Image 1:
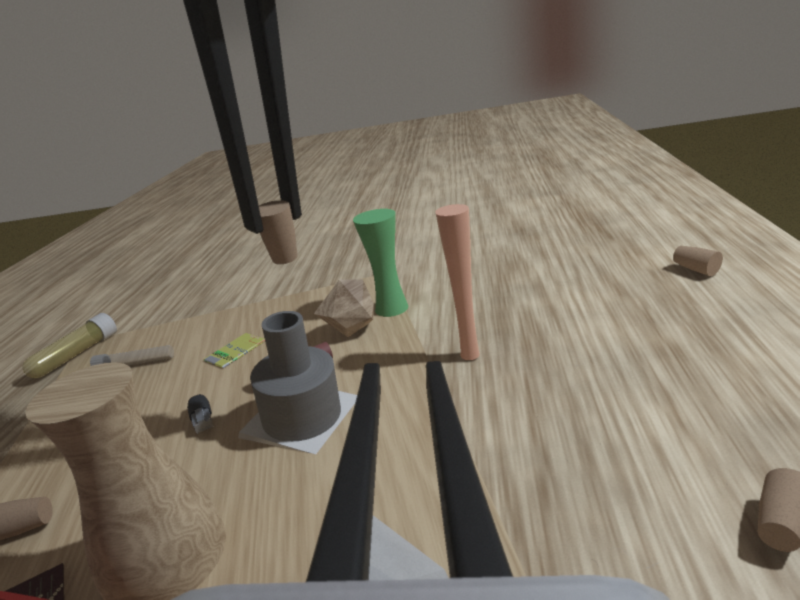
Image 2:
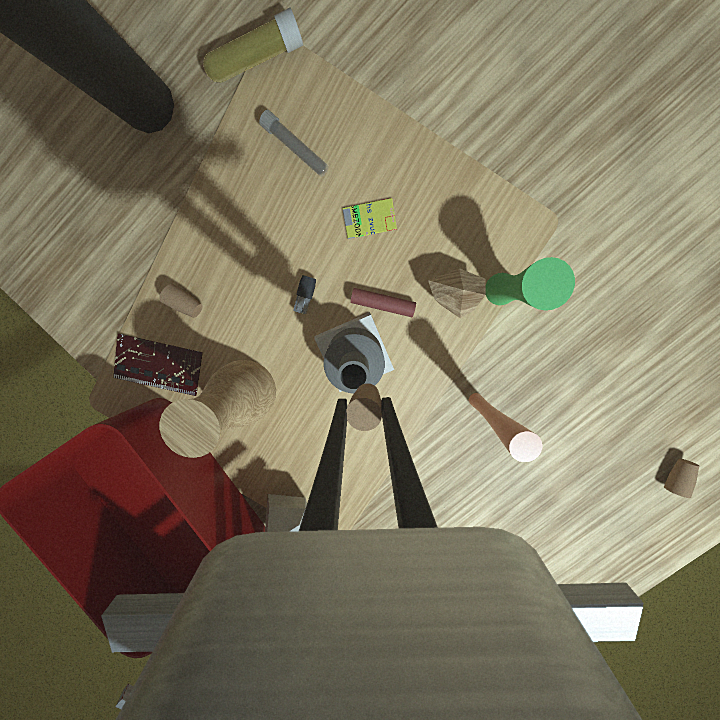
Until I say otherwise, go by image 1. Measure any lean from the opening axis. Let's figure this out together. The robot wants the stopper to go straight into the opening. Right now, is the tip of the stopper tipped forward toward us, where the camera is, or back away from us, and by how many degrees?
Back away from us, 3.5 degrees.

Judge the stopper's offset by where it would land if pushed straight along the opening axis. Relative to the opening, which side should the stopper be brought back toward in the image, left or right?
Left

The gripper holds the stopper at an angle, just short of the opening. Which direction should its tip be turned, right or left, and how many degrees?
Left, 4.1 degrees

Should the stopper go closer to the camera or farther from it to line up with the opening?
Closer

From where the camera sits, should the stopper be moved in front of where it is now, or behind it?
in front

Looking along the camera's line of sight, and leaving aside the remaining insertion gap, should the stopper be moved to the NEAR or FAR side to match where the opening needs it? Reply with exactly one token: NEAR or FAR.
NEAR
